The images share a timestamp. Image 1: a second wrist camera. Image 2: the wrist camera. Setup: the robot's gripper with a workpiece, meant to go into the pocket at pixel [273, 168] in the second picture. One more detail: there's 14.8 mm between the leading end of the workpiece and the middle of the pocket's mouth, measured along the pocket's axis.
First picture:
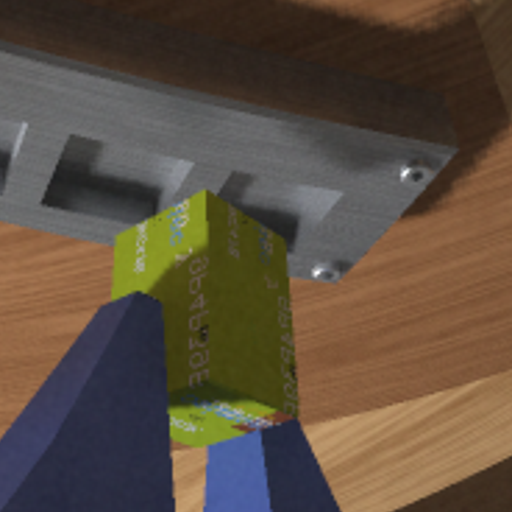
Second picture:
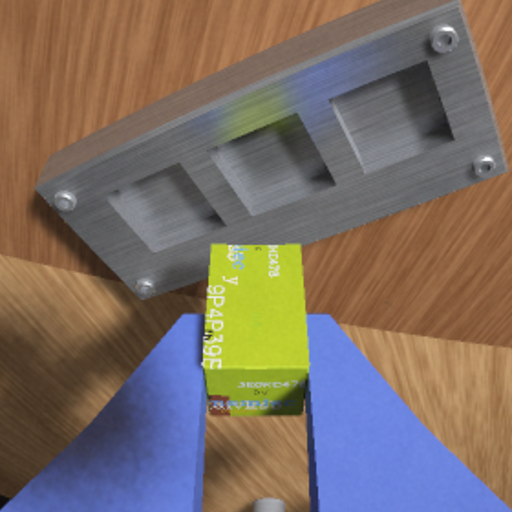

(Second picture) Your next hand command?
Turn the workpiece 27° counterclockwise, as seen from its tail end. Move the workpiece 0.003 m right and 0.015 m closer to the camera. Then slide it straight in.
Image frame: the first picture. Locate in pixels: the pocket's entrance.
[114, 185]
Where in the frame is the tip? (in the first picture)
[200, 236]
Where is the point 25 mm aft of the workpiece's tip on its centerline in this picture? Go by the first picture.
[202, 399]
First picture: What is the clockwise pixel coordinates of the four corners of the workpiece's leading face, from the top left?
[115, 233], [206, 186], [285, 237], [196, 279]
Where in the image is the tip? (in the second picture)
[256, 273]
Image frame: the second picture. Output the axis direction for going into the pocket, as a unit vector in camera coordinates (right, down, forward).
[0.01, -0.65, 0.76]
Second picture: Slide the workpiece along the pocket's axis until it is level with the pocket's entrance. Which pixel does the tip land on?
[256, 222]
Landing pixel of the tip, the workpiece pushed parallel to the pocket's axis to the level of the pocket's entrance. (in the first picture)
[198, 155]
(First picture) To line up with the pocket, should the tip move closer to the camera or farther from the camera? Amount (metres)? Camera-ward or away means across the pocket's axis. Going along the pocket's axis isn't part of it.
Farther, 0.008 m
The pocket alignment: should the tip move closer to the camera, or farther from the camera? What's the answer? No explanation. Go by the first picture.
Farther
